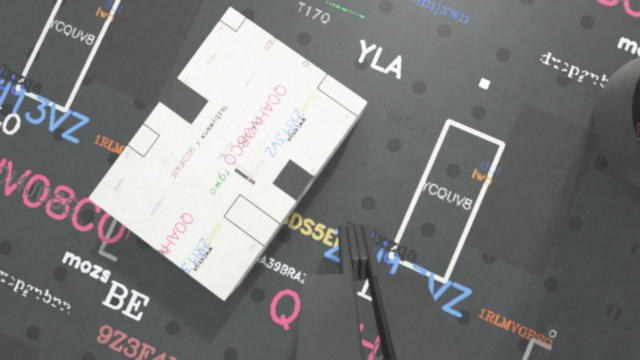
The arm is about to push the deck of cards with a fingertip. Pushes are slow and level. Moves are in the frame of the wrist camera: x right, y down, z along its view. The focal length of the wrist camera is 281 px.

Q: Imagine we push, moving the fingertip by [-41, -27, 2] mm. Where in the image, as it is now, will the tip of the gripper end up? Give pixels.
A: [251, 164]

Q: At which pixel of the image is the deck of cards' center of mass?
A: [235, 153]

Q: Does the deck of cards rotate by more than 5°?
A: No

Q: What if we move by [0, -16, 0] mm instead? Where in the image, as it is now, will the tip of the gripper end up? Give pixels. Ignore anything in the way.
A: [353, 194]

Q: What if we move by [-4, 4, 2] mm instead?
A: [343, 241]

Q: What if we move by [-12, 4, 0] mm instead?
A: [323, 244]

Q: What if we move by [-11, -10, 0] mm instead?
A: [325, 209]
